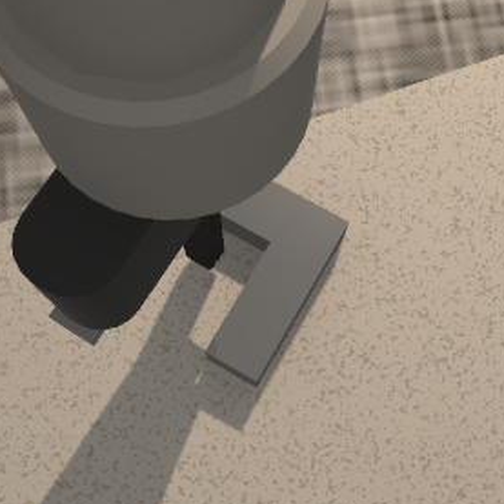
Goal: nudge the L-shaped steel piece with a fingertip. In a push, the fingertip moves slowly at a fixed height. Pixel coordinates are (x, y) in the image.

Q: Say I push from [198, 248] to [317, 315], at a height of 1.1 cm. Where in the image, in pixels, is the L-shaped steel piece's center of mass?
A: [270, 266]

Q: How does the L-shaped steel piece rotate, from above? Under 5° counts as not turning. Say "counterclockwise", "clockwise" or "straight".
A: counterclockwise
